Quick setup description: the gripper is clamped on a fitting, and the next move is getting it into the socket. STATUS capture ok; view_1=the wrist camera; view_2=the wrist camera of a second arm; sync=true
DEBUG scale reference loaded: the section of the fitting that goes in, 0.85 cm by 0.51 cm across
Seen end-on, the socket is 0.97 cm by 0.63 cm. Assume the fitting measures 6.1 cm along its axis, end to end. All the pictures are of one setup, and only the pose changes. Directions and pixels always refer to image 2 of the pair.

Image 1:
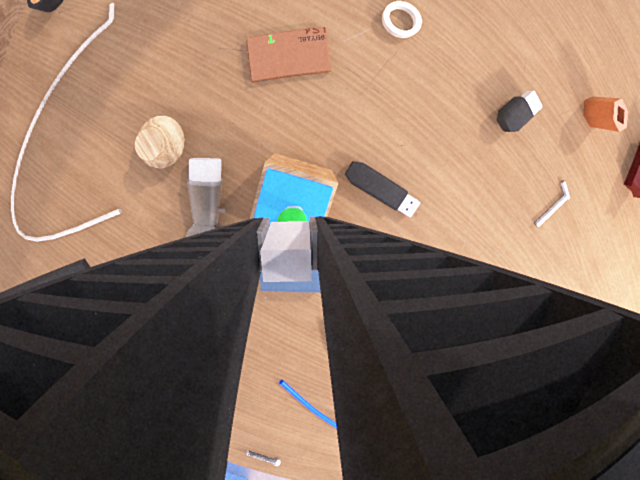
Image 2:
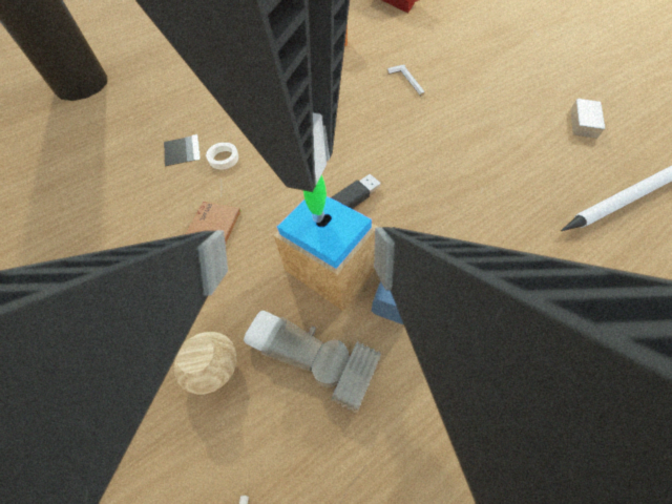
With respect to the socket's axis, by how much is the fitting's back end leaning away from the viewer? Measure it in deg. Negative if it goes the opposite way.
-2
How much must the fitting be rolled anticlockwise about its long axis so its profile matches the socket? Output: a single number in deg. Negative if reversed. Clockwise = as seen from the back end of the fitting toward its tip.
-18
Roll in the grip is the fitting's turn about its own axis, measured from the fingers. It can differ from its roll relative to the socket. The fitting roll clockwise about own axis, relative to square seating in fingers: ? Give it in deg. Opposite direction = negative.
0
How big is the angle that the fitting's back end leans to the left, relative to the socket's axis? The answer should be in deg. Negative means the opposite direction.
-2
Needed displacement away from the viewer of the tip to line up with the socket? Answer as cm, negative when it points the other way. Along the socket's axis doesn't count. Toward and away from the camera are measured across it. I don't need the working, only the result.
-0.30
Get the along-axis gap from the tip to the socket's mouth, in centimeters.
0.03 cm

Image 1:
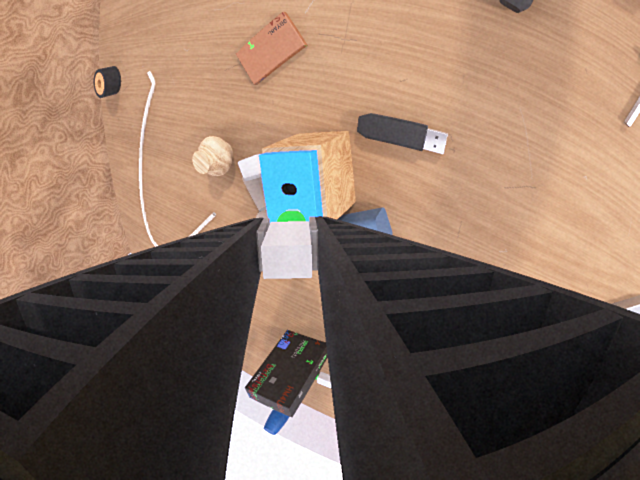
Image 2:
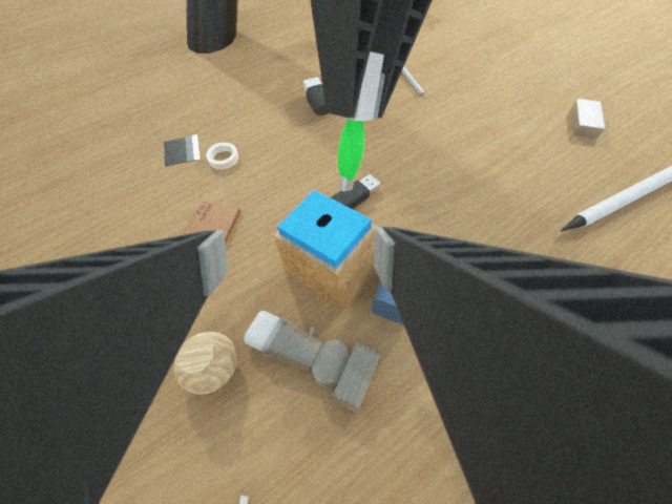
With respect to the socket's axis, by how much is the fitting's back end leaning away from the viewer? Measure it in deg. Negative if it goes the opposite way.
+27
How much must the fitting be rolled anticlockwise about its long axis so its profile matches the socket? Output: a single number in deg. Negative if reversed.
+4
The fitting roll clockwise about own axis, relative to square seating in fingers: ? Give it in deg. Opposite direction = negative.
0
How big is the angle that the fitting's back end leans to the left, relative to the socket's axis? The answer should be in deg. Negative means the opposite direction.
-15
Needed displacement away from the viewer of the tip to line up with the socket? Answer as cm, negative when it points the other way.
-0.36
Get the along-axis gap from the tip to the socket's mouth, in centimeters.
1.78 cm
